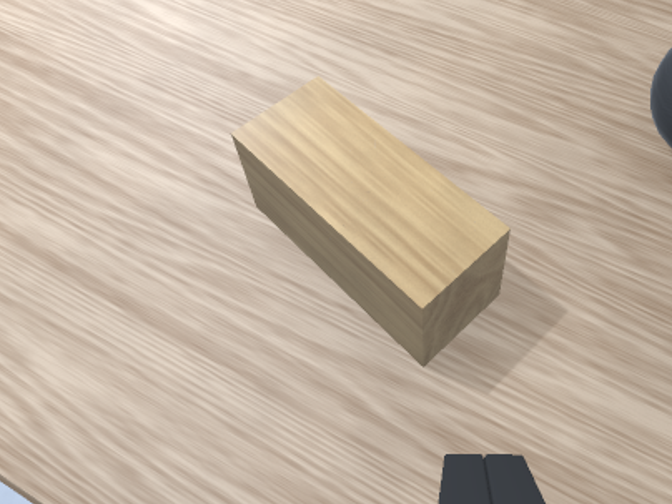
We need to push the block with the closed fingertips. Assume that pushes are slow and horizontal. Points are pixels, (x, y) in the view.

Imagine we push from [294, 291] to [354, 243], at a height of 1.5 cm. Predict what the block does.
It slides along with almost no turn.
